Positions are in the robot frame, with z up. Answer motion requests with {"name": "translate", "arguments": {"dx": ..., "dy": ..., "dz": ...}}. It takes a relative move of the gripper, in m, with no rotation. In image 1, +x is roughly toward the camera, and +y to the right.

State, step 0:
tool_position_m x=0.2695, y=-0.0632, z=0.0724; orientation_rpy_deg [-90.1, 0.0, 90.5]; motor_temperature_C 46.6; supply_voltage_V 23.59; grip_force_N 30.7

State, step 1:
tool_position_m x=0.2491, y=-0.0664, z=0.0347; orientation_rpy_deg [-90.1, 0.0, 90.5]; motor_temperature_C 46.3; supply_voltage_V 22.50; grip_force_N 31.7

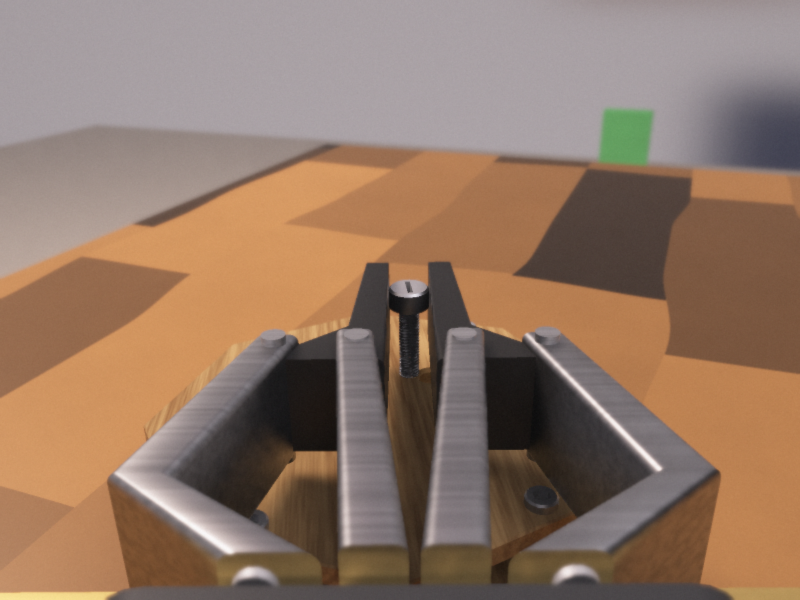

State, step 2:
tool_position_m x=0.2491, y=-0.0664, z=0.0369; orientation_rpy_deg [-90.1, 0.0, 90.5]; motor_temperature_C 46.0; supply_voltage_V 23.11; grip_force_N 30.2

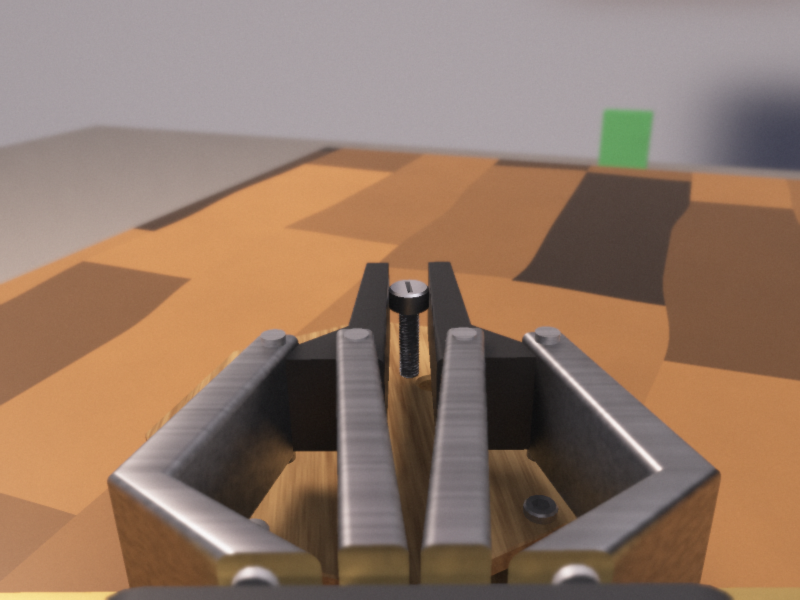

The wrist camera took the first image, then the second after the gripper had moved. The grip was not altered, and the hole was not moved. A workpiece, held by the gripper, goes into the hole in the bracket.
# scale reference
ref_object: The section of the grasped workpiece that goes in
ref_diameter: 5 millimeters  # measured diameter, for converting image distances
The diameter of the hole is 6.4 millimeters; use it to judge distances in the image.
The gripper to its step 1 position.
{"name": "translate", "arguments": {"dx": 0.0000, "dy": 0.0000, "dz": -0.0022}}
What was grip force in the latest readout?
30.2 N
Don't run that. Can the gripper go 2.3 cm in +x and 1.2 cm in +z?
{"name": "translate", "arguments": {"dx": 0.0230, "dy": 0.0000, "dz": 0.0120}}
